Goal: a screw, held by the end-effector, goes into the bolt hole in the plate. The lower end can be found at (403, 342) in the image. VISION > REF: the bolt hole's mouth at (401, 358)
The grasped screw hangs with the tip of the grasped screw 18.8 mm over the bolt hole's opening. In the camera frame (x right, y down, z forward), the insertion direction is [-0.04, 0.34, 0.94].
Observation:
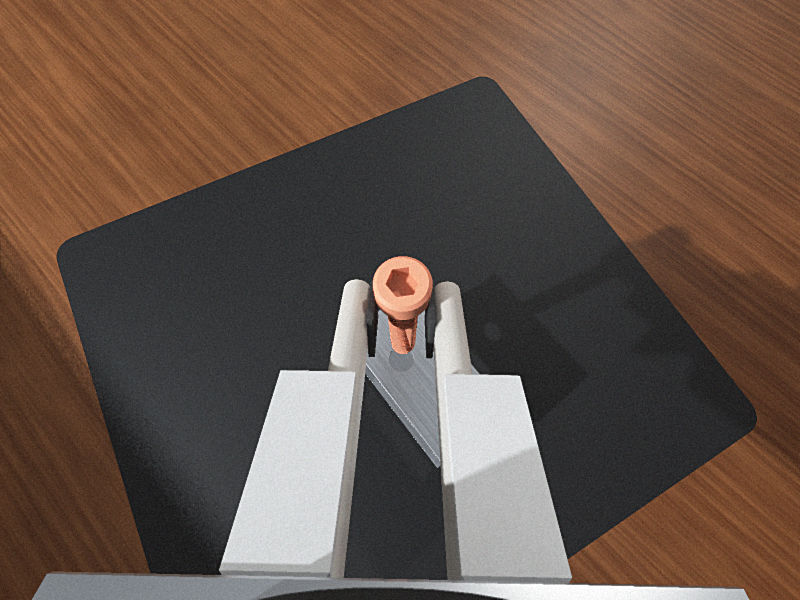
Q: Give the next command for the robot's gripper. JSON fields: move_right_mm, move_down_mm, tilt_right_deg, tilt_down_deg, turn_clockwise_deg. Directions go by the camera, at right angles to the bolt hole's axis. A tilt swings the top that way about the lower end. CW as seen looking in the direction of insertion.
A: {"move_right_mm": -0.1, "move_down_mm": 4.3, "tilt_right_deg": 2, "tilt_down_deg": 0, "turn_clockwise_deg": 0}
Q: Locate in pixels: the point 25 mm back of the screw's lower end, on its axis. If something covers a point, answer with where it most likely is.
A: (403, 328)
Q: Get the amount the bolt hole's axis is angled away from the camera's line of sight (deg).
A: 12
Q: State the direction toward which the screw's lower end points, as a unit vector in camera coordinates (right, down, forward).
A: [0.00, 0.33, 0.94]
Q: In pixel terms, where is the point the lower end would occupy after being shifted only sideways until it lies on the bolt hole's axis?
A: (402, 350)
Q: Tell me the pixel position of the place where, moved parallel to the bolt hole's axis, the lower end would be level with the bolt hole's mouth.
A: (401, 351)
